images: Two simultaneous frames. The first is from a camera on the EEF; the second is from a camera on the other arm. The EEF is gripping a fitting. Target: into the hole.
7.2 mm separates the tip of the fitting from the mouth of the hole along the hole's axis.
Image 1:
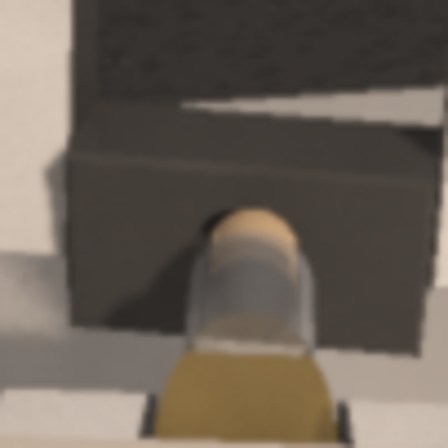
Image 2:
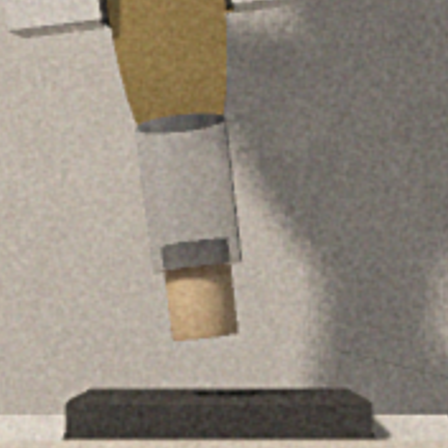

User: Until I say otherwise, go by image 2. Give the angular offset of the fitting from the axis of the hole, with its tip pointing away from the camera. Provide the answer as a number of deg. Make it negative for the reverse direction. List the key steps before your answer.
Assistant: If it were straight, the fitting would be seen about 89° from end-on
It's seen about 88° from end-on
Its tail end leans 89 - 88 = 1° towards the camera, so its tip points away from the camera
Final answer: 1
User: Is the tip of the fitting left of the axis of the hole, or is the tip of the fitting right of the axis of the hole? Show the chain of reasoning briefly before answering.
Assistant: Tip at [205, 337], hole at [225, 393]
Gap along the axis ≈ 7.2 mm
Pushed straight in, it lands at [205, 395]
Its miss has a component of 20.1 px left
Scale that way ≈ 7.99 px/mm
Offset = 20.1 / 7.99 = 2.5 mm
Final answer: Left
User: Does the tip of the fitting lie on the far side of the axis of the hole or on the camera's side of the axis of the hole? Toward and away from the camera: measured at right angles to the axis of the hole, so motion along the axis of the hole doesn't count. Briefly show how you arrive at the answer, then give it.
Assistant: Image 2: tip at [205, 337], hole at [225, 393]
Image 1: tip at [252, 249], hole at [236, 249]
Let g be the gap along the axis, d the offset away from image 2's camera, and s the offset to the right in image 2
s ≈ -2.5 mm
In image 2 it looks 6.9 mm out along the axis: 1.0 g + 0.07 d = 6.9
In image 1 it looks -0.6 mm out along the axis: 0.42 g + 0.87 d + 0.25 s = -0.6
Solving: g = 7.1 mm, d = -3.4 mm
Final answer: Camera's side
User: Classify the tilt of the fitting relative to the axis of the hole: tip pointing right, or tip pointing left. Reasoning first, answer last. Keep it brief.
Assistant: Tip at [205, 337]
30 mm back along its center line: [176, 86]
If it were straight, that would be at [205, 85]
The difference has a component of 29.1 px left
At about 8.39 px/mm, that's 29.1 / 8.39 = 3.5 mm
Its tail end leans asin(3.5 / 30) = 7° that way, so its tip points right
Final answer: Right
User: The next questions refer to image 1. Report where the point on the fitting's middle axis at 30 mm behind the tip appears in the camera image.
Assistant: [247, 399]
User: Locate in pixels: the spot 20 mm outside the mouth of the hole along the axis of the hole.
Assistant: [205, 339]
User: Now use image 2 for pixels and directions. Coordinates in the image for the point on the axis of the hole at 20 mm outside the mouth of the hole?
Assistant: [225, 233]
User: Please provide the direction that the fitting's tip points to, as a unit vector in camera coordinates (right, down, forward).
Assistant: [0.12, 0.99, 0.12]
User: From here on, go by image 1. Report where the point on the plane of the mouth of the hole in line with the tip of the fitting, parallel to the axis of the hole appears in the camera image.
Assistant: [262, 220]
